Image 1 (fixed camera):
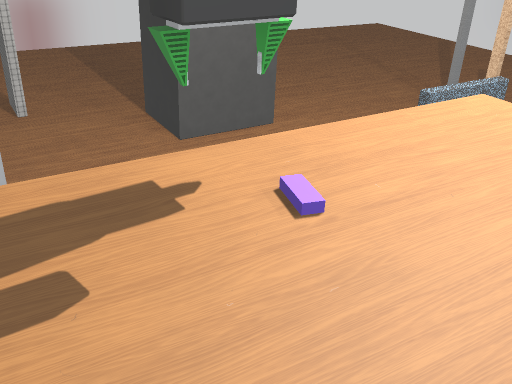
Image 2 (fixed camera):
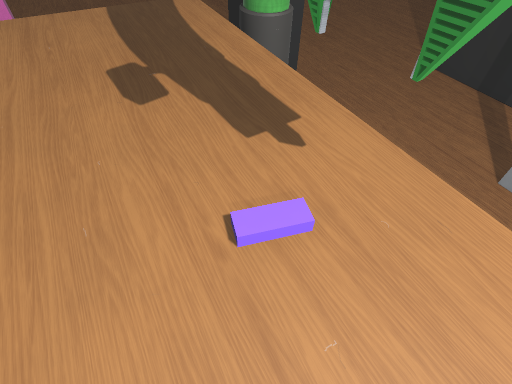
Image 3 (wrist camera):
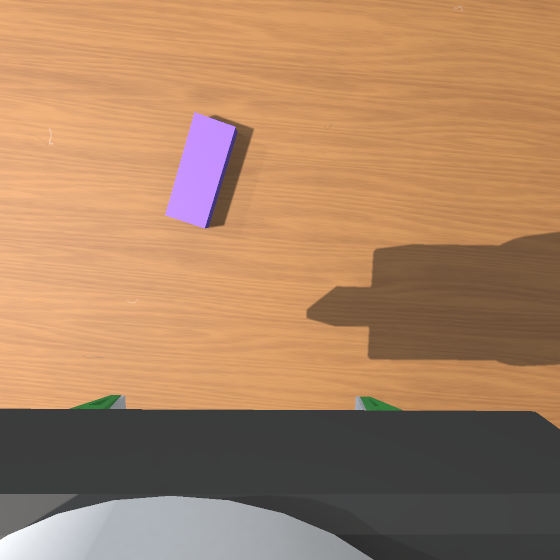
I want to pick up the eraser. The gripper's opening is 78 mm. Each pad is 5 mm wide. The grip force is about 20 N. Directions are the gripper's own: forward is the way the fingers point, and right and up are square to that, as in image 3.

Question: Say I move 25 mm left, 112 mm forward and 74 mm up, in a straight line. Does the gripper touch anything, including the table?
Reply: Yes.

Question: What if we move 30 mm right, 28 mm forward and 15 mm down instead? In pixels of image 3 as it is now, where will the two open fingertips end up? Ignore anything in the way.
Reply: (224, 403) and (408, 404)

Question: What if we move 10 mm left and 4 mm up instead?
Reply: (94, 391) and (325, 392)

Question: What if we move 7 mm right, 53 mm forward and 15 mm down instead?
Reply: (184, 379) and (344, 380)

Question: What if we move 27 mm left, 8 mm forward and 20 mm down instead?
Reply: (62, 443) and (275, 443)
